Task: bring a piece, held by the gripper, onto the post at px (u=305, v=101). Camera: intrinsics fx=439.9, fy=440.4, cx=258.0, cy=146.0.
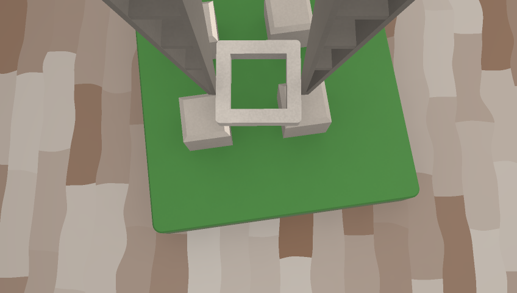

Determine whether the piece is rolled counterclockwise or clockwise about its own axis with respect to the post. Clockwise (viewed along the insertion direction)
clockwise
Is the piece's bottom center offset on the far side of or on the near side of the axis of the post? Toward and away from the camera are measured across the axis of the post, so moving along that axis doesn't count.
far side
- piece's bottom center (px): (258, 85)
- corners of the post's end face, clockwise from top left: (283, 86), (320, 81), (326, 116), (289, 121)
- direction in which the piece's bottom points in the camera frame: [0.01, 0.14, 0.99]
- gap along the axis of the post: 2 mm
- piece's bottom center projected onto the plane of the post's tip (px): (258, 87)
